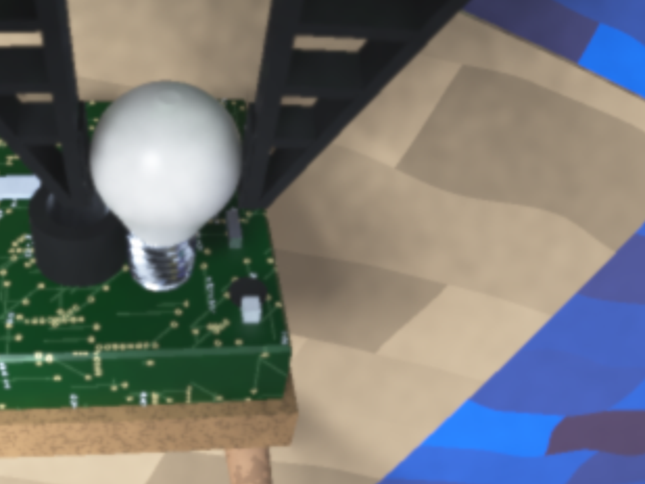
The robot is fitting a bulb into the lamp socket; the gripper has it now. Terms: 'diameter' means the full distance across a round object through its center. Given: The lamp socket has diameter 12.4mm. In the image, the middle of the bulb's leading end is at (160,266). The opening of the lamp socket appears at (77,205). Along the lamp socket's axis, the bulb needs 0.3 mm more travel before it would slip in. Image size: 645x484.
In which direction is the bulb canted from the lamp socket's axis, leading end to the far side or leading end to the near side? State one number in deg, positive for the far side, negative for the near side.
2
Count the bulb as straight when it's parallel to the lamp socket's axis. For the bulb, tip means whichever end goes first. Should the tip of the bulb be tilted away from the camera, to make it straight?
No
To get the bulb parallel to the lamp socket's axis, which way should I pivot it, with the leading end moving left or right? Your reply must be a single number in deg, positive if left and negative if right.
-1
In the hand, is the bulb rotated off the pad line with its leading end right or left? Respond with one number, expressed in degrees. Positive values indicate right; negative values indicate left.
-2
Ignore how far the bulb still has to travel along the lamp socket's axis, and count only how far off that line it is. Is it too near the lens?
Yes
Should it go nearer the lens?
No
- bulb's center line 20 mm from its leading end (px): (164,186)
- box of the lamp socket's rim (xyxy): [45, 183, 109, 227]
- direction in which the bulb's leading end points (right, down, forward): [-0.08, 0.62, 0.78]
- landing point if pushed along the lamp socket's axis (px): (160,268)
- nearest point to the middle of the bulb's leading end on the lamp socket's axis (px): (77,204)
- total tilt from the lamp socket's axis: 2°
